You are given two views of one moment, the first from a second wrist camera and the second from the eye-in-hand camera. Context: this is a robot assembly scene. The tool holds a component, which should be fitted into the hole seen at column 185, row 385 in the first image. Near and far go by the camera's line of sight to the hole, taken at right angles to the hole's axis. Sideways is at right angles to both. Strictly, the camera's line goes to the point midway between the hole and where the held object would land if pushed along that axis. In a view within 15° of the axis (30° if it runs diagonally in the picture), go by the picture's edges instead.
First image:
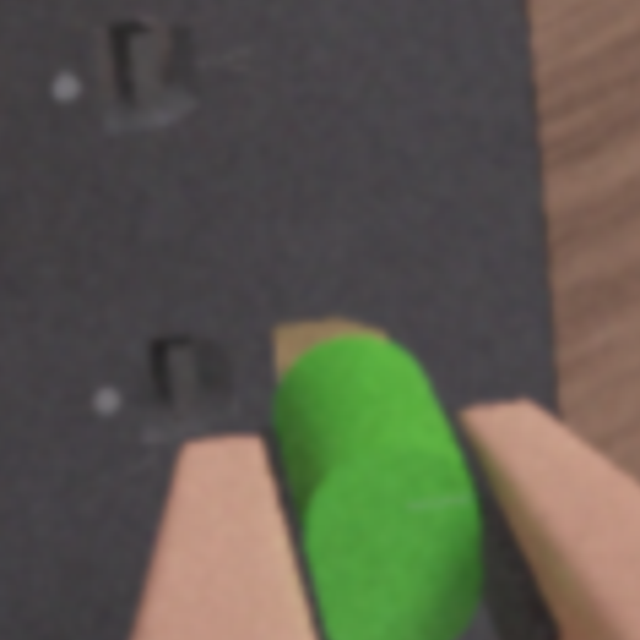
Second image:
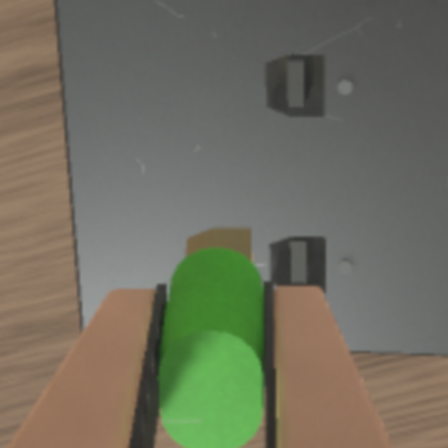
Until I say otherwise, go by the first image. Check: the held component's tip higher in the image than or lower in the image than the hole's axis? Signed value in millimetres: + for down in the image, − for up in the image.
-11.3
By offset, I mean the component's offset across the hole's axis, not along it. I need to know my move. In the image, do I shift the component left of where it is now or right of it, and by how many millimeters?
Left of it, 3.2 mm
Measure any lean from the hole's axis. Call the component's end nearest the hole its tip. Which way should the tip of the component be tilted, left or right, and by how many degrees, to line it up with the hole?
Left, 8 degrees
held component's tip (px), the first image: (332, 376)
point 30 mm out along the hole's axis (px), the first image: (263, 509)
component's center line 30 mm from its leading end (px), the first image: (390, 544)
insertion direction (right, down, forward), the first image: [-0.10, -0.23, 0.97]
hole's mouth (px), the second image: (295, 85)
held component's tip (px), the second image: (220, 259)
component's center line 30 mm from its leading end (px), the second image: (211, 384)
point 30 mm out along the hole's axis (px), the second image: (265, 156)
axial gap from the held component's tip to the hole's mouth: 35.2 mm
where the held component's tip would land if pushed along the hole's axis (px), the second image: (262, 159)
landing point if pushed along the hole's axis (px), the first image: (226, 252)
